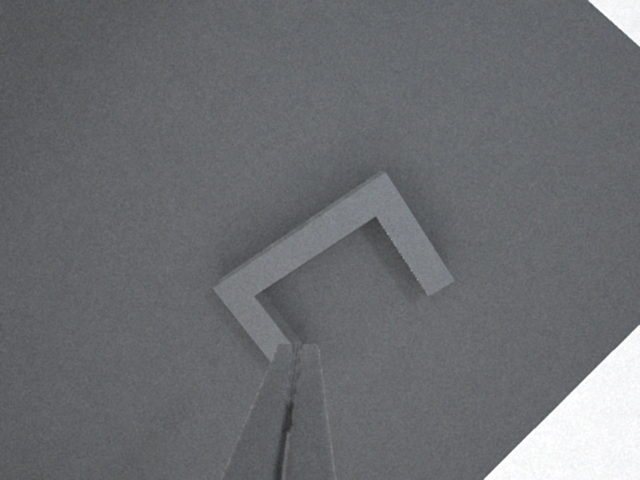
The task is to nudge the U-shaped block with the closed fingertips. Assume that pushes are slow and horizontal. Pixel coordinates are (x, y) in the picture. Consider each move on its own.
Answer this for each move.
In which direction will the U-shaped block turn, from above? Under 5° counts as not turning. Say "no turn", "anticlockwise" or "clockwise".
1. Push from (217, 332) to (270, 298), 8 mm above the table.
no turn
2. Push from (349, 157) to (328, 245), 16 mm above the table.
clockwise
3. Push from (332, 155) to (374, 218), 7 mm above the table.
clockwise
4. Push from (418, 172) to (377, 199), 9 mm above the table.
no turn
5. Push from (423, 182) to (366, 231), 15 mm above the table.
no turn
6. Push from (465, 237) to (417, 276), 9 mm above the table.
clockwise
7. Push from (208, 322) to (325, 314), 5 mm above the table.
anticlockwise
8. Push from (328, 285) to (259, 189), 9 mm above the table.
clockwise
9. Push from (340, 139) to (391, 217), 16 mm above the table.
clockwise
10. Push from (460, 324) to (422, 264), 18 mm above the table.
anticlockwise
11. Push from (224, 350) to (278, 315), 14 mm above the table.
no turn
